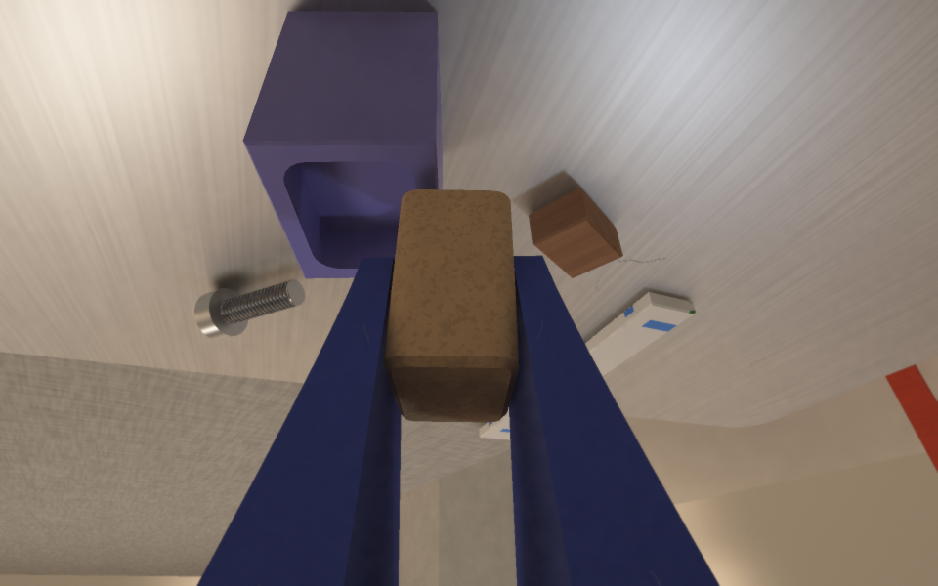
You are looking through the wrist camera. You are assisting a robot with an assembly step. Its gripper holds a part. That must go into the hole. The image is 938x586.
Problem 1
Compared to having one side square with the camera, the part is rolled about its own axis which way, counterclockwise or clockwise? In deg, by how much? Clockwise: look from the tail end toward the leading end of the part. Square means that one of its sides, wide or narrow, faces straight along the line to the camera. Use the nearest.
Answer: 1 degree counterclockwise
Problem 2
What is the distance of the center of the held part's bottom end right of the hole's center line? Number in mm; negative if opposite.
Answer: 16
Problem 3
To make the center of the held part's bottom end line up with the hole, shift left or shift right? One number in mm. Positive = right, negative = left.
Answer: -16
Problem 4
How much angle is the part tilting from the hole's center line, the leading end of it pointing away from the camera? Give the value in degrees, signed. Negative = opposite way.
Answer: -2
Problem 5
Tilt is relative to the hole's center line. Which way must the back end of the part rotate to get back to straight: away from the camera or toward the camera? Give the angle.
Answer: Toward the camera, 2°
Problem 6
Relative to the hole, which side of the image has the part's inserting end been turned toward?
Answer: Right
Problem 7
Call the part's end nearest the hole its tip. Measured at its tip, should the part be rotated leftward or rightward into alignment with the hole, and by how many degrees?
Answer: Leftward, 2°
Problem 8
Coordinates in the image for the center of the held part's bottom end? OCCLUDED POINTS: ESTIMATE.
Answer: (456, 234)
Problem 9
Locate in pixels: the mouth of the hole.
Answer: (359, 222)
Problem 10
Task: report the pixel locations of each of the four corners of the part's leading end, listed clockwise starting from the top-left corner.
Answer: (407, 189), (504, 190), (495, 270), (417, 268)
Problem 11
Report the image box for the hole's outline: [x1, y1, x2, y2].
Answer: [275, 161, 423, 269]
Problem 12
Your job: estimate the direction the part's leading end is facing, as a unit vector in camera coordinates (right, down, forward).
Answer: [0.01, -0.84, 0.54]
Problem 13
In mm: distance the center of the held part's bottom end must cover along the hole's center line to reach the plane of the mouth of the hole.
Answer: 2 mm
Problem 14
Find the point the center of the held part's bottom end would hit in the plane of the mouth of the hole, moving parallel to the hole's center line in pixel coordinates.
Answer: (456, 223)
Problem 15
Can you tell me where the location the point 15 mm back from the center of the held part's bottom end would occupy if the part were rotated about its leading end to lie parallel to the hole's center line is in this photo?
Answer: (458, 313)
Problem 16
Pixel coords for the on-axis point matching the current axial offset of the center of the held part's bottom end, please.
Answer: (358, 233)
